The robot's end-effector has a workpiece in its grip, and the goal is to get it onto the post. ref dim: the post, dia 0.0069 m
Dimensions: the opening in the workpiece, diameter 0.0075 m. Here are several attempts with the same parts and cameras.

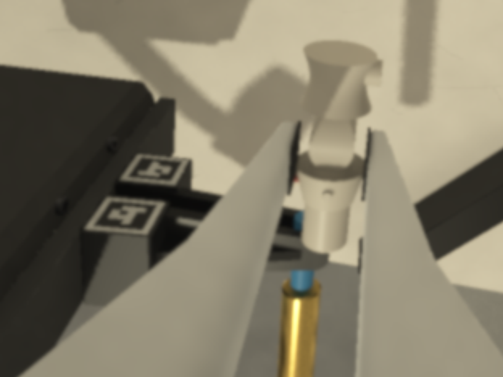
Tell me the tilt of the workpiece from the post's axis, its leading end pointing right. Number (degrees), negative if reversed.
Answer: 0
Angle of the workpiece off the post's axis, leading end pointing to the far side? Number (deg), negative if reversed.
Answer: 0
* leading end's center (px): [324, 240]
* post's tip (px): [306, 213]
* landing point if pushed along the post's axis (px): [324, 248]

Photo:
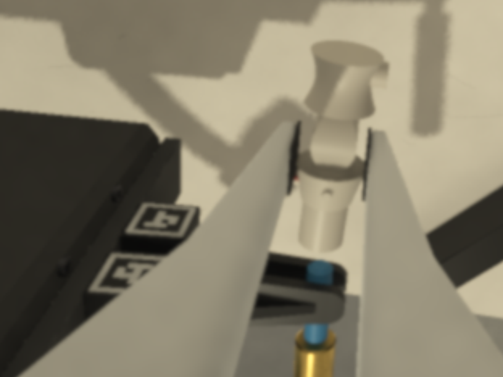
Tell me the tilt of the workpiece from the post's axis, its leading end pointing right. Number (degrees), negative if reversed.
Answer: -4
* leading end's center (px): [320, 240]
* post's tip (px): [320, 264]
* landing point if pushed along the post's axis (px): [318, 270]

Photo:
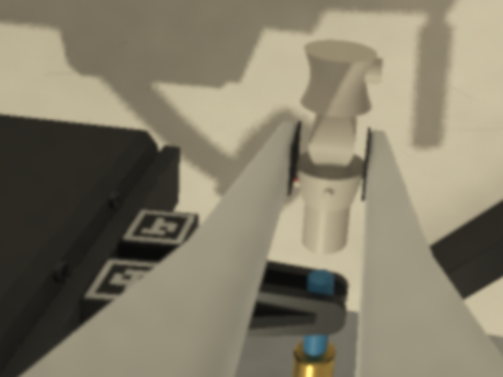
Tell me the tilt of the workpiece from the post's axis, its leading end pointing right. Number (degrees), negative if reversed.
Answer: 0
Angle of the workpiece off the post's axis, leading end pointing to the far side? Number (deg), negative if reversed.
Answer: 0
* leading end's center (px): [324, 242]
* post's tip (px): [321, 273]
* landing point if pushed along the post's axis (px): [321, 273]

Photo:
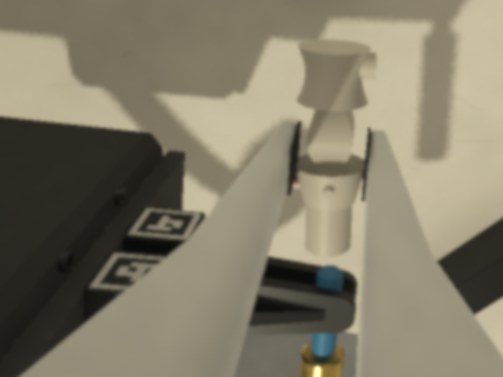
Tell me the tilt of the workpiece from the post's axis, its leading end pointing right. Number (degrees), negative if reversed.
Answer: +3
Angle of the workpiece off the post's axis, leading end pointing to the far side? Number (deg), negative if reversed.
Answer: -2
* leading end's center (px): [327, 246]
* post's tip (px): [330, 269]
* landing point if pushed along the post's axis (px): [325, 268]
